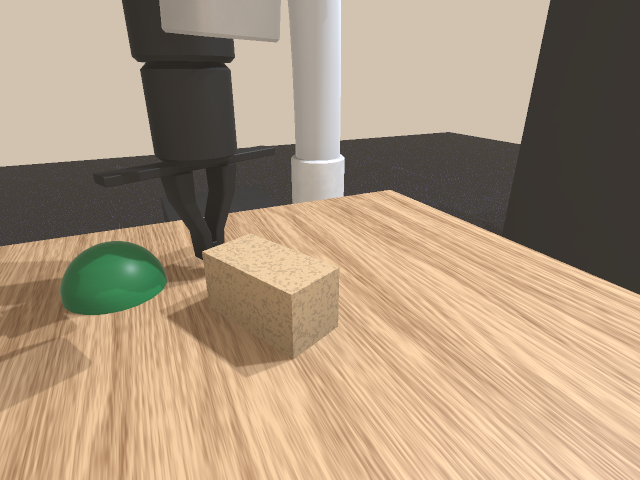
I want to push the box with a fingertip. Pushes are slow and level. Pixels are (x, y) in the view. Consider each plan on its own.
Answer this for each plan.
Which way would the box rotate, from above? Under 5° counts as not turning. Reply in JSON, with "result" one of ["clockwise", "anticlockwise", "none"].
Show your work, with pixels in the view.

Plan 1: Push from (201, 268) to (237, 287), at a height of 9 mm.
Center of mass: (269, 288)
The line of the push goes through the center of mass.
That leaves almost no lever to turn it.
Answer: {"result": "none"}

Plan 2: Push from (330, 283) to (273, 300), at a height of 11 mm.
Center of mass: (269, 288)
The line of the push goes through the center of mass.
That leaves almost no lever to turn it.
Answer: {"result": "none"}

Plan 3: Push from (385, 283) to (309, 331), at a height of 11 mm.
Center of mass: (269, 288)
Looking along the push, its line passes 40 mm left of the center of mass.
Pushing on the left turns it clockwise.
Answer: {"result": "clockwise"}

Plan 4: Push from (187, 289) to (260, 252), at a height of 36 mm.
Center of mass: (269, 288)
Looking along the push, its line passes 19 mm left of the center of mass.
Pushing on the left turns it clockwise.
Answer: {"result": "clockwise"}

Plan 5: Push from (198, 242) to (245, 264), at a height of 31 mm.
Center of mass: (269, 288)
The line of the push goes through the center of mass.
That leaves almost no lever to turn it.
Answer: {"result": "none"}

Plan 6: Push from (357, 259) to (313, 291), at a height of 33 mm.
Center of mass: (269, 288)
Looking along the push, its line passes 37 mm left of the center of mass.
Pushing on the left turns it clockwise.
Answer: {"result": "clockwise"}

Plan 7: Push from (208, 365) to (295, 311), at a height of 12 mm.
Center of mass: (269, 288)
Looking along the push, its line passes 20 mm right of the center of mass.
Pushing on the right turns it counterclockwise.
Answer: {"result": "anticlockwise"}

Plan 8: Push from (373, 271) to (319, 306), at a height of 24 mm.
Center of mass: (269, 288)
Looking along the push, its line passes 40 mm left of the center of mass.
Pushing on the left turns it clockwise.
Answer: {"result": "clockwise"}
